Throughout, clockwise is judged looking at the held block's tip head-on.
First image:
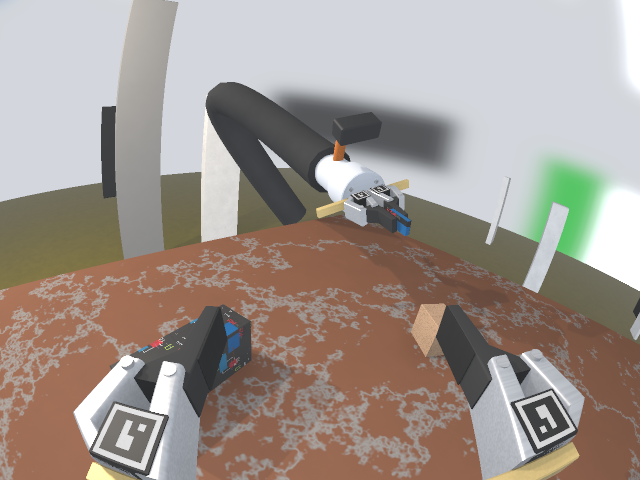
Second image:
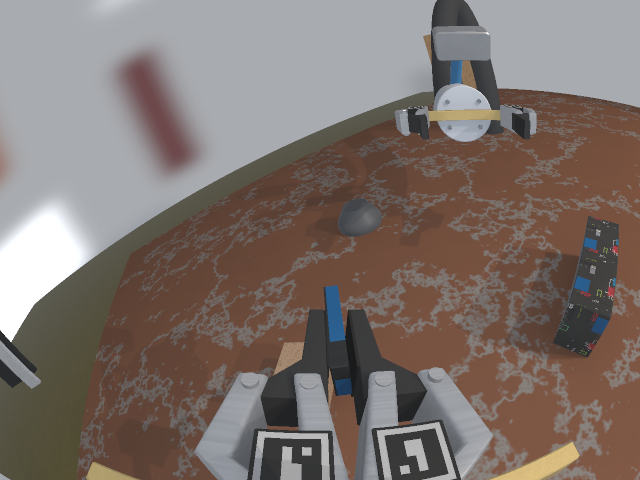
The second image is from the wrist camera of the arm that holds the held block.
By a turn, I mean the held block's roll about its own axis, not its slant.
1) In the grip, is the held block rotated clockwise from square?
Yes
